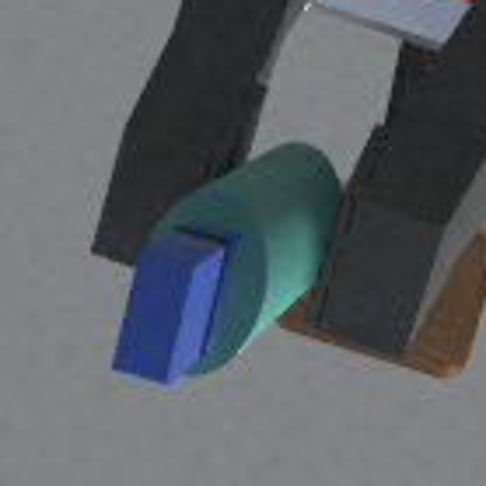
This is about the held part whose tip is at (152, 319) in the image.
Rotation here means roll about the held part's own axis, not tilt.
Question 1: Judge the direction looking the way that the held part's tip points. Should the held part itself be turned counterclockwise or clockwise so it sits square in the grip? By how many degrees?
4° counterclockwise
